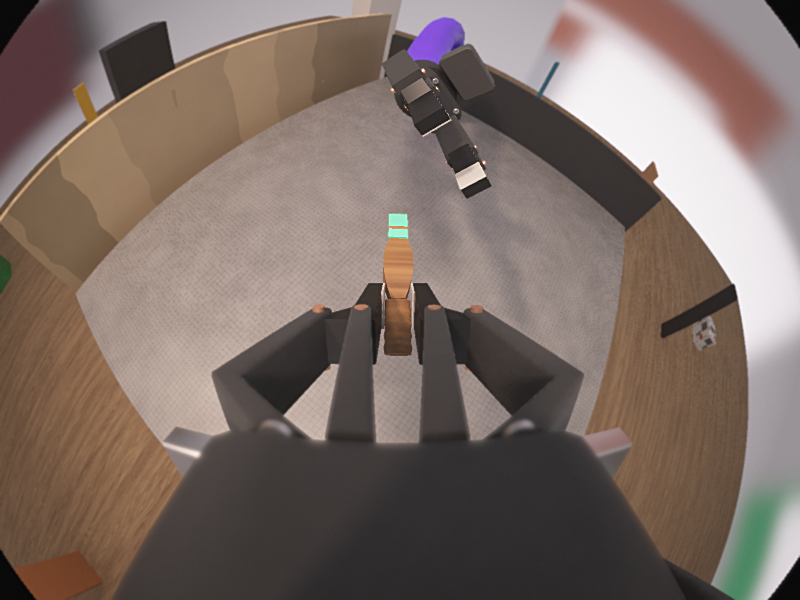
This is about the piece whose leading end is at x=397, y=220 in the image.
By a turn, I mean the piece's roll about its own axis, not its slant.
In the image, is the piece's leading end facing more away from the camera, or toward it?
Away

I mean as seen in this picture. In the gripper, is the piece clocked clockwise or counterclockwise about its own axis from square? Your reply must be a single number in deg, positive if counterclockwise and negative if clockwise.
-3.3
